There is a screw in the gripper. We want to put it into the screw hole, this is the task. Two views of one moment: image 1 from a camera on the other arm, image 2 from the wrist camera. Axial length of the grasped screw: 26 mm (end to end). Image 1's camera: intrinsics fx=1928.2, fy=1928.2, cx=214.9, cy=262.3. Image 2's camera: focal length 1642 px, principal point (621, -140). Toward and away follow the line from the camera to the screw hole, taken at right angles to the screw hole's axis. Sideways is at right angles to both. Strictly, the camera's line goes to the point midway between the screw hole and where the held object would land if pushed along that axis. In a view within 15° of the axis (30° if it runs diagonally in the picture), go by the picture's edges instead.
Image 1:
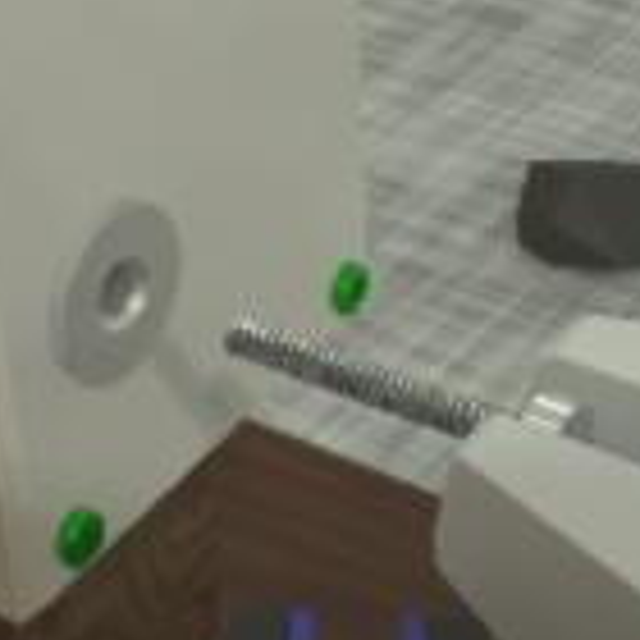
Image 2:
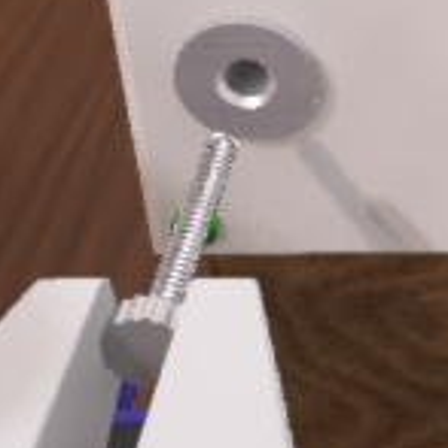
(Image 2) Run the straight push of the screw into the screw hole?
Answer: Yes. It's lined up and straight, so push it straight in.

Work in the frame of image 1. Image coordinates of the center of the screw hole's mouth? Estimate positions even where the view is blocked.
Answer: (124, 293)

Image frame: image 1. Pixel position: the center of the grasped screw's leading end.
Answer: (234, 333)

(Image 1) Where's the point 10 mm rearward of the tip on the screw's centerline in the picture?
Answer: (354, 378)

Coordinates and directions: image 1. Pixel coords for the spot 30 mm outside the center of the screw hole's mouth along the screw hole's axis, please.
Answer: (491, 425)

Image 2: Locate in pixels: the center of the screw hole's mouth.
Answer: (245, 82)

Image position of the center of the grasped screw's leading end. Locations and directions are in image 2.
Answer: (222, 145)

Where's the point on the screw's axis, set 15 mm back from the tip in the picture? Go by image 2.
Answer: (181, 257)

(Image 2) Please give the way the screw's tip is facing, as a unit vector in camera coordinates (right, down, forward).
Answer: [0.01, -0.46, 0.89]

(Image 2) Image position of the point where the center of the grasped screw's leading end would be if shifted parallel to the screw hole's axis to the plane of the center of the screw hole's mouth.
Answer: (244, 83)

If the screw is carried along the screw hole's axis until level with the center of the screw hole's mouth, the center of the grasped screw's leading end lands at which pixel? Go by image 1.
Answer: (123, 293)
